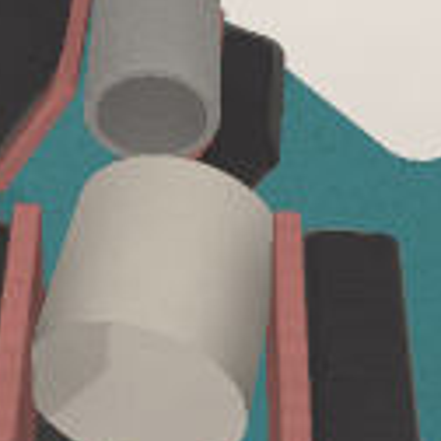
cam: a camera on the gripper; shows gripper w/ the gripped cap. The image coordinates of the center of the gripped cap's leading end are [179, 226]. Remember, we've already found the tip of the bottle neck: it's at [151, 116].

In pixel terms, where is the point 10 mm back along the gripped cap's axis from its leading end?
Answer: [150, 335]
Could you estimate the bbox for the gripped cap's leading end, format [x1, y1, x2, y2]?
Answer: [79, 152, 282, 295]
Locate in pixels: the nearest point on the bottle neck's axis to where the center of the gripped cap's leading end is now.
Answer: [145, 231]
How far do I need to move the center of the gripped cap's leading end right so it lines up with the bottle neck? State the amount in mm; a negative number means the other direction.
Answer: -2.6
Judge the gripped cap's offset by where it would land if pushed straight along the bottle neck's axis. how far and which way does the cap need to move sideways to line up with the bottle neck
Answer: 2.6 mm left
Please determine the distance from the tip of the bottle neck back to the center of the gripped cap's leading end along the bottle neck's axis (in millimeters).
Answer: 11.9 mm
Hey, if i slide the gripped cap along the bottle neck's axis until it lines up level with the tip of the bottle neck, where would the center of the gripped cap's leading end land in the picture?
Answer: [183, 111]
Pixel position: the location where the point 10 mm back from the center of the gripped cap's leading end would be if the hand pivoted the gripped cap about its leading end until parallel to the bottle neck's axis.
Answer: [176, 337]
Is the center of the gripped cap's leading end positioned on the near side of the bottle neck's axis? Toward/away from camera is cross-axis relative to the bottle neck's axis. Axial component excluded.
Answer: Yes
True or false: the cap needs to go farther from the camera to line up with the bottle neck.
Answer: True
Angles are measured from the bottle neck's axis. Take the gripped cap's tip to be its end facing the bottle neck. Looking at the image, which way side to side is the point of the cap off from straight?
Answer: Right
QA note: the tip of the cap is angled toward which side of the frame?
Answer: Right
